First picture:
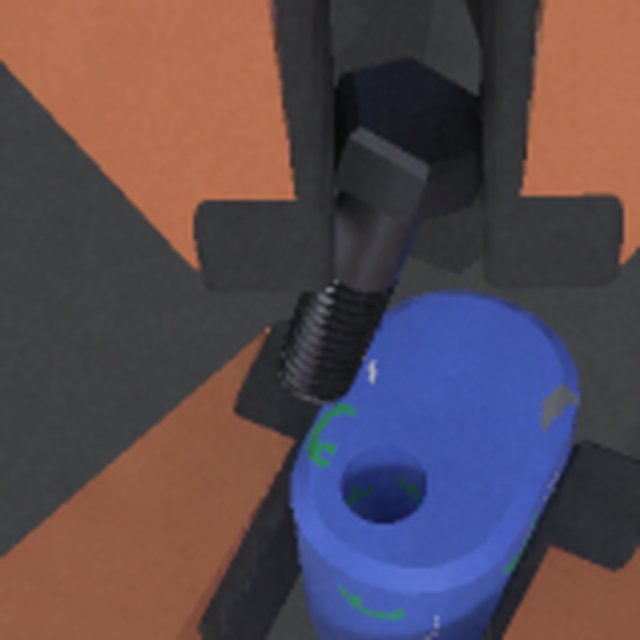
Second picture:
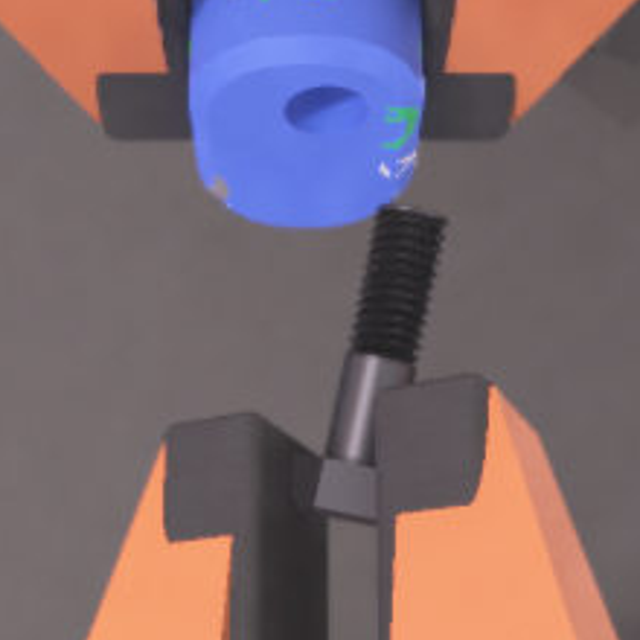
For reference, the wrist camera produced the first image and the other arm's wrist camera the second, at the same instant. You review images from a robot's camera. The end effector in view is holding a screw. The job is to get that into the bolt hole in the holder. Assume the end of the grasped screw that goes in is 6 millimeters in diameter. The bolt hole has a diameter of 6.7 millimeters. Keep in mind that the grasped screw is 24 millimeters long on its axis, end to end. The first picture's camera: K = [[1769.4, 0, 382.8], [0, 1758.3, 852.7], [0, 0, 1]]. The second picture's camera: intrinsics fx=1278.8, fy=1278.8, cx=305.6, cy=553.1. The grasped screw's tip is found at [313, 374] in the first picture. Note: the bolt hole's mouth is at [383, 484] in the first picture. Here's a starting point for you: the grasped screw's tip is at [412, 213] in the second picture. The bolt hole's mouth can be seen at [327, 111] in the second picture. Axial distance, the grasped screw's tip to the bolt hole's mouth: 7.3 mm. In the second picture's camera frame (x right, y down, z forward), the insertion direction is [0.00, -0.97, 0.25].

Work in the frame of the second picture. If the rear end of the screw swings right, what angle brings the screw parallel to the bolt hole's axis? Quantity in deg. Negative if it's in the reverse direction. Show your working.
Tip at [412, 213]
20 mm back along its center line: [359, 464]
If it were straight, that would be at [418, 456]
The difference has a component of 58.3 px left
At about 13.03 px/mm, that's 58.3 / 13.03 = 4.5 mm
Its rear end leans asin(4.5 / 20) = 13° that way, so its tip points right
Answer: 13
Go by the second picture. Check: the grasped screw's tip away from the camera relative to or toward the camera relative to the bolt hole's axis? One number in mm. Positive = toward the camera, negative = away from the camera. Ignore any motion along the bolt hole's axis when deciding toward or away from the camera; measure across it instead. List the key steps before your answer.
The second picture: tip at [412, 213], bolt hole at [327, 111]
The first picture: tip at [313, 374], bolt hole at [383, 484]
Let g be the gap along the axis, d the offset away from the second picture's camera, and s the offset to the right in the second picture
s ≈ 6.6 mm
In the second picture it looks 7.6 mm out along the axis: 0.84 g + 0.55 d - 0.02 s = 7.6
In the first picture it looks 8.1 mm out along the axis: 0.47 g + 0.81 d + 0.36 s = 8.1
Solving: g = 7.4 mm, d = 2.8 mm
Answer: -2.8
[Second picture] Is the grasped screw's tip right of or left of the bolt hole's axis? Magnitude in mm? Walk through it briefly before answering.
Tip at [412, 213], bolt hole at [327, 111]
Gap along the axis ≈ 7.3 mm
Pushed straight in, it lands at [410, 130]
Its miss has a component of 83.6 px right
Scale that way ≈ 12.71 px/mm
Offset = 83.6 / 12.71 = 6.6 mm
Answer: right, 6.6 mm
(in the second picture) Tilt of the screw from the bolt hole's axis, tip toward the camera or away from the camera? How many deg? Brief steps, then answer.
If it were straight, the screw would be seen about 61° from end-on
It's seen about 78° from end-on
Its rear end leans 78 - 61 = 17° away from the camera, so its tip points toward the camera
Answer: toward, 17°
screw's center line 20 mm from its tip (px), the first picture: [397, 166]
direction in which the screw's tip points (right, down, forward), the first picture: [-0.30, 0.44, 0.85]
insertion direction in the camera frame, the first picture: [0.02, 0.28, 0.96]
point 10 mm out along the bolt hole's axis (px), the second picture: [327, 228]
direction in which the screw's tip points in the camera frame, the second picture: [0.21, -0.98, -0.07]
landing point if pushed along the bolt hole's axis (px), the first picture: [319, 425]
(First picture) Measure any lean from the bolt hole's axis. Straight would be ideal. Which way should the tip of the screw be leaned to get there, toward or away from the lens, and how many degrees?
Away from the lens, 10°
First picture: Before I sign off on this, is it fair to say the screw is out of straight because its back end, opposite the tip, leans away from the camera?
Yes
